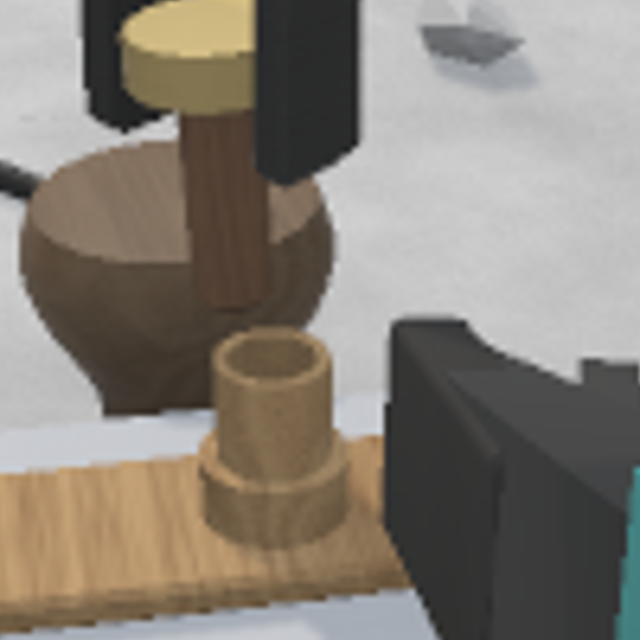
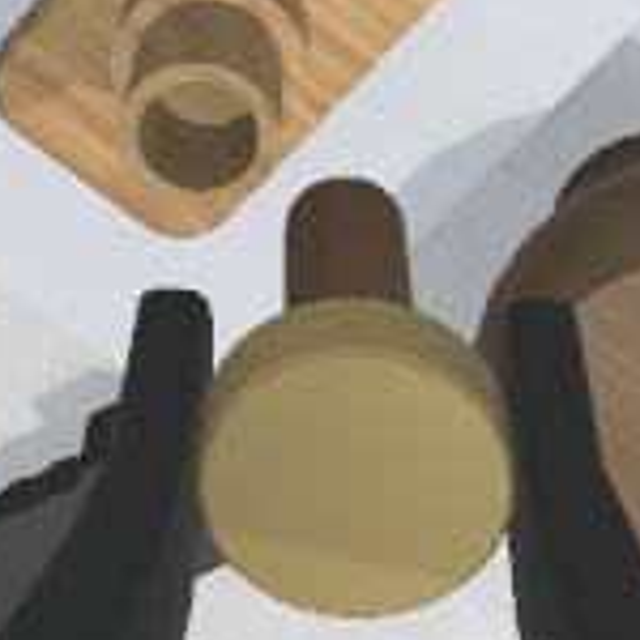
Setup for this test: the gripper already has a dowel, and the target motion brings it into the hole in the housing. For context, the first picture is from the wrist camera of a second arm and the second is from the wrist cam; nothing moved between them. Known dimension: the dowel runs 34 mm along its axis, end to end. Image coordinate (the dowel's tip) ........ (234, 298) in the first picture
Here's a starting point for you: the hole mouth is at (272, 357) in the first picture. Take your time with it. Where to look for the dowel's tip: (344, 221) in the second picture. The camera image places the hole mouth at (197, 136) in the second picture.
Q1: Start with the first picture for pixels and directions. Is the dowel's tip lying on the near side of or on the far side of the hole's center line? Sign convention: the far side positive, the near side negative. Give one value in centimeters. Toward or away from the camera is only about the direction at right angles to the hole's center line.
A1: 1.33

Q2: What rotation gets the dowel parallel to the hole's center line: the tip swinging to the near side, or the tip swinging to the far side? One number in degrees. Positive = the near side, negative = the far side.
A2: 0

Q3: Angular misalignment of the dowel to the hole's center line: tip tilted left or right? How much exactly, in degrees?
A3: 2° right

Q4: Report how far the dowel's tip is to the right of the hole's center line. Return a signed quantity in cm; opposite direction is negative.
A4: -0.41
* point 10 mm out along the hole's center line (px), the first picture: (270, 277)
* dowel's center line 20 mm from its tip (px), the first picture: (222, 142)
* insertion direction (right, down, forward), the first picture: [0.07, 0.86, 0.51]
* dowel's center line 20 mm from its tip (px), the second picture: (350, 361)
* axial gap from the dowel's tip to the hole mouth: 0.03 cm
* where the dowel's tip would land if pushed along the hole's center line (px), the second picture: (344, 219)
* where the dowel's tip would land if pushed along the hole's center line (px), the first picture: (234, 300)

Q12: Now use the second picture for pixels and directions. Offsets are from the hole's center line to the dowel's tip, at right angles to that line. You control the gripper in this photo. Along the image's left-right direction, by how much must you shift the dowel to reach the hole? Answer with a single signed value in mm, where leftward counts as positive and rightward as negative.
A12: +12.4 mm
